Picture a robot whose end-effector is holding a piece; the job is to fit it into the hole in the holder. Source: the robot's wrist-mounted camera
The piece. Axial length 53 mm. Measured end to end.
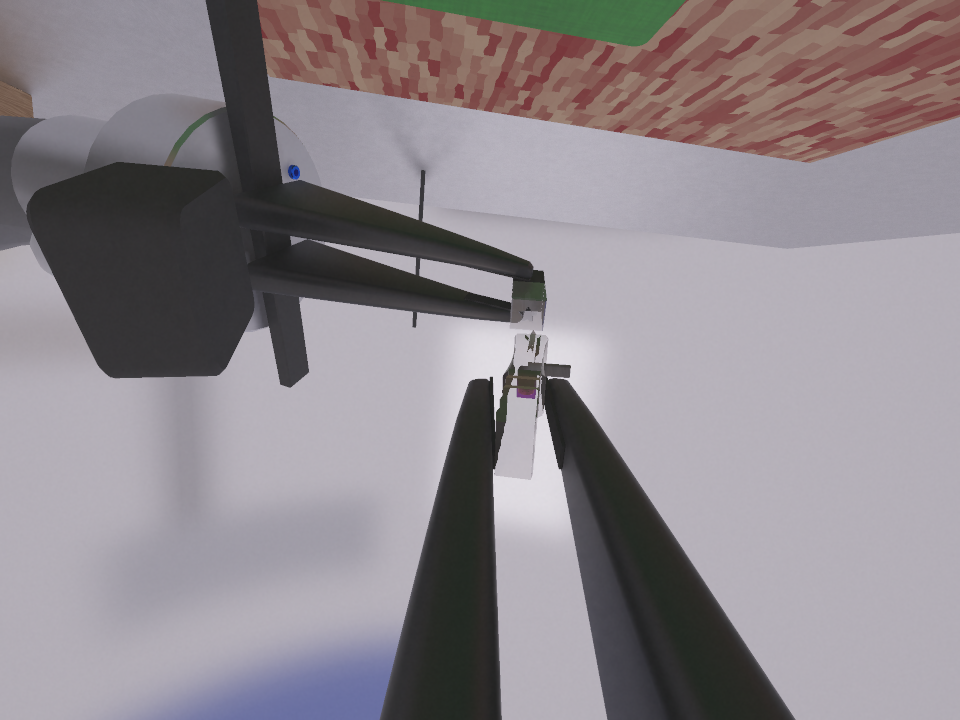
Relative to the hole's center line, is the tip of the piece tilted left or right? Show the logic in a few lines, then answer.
Tip at (533, 336)
50 mm back along its center line: (515, 438)
If it were straight, that would be at (538, 485)
The difference has a component of 21.0 px left
At about 6.33 px/mm, that's 21.0 / 6.33 = 3.3 mm
Its rear end leans asin(3.3 / 50) = 4° that way, so its tip points right
=> Right
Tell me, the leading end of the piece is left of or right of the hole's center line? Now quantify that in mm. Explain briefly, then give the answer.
Tip at (533, 336), hole at (527, 315)
Gap along the axis ≈ 7.4 mm
Pushed straight in, it lands at (532, 324)
Its miss has a component of 4.7 px right
Scale that way ≈ 3.57 px/mm
Offset = 4.7 / 3.57 = 1.3 mm
=> 1.3 mm right
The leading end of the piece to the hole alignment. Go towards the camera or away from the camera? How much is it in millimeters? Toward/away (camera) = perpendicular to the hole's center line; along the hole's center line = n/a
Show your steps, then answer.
Tip at (533, 336), hole at (527, 315)
Gap along the axis ≈ 7.4 mm
Pushed straight in, it lands at (532, 324)
Its miss has a component of 9.2 px away from the camera
Scale that way ≈ 3.18 px/mm
Offset = 9.2 / 3.18 = 2.9 mm
=> 2.9 mm towards
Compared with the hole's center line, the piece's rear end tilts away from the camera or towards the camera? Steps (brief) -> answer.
Tip at (533, 336)
50 mm back along its center line: (515, 438)
If it were straight, that would be at (538, 485)
The difference has a component of 41.8 px towards the camera
At about 4.48 px/mm, that's 41.8 / 4.48 = 9.3 mm
Its rear end leans asin(9.3 / 50) = 11° that way, so its tip points away from the camera
=> Towards
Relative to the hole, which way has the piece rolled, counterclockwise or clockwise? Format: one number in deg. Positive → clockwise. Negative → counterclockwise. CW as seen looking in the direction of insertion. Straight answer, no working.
-3
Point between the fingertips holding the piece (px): (518, 386)
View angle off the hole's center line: 26 degrees
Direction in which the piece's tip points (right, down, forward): [0.17, -0.37, 0.91]
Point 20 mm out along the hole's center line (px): (528, 351)
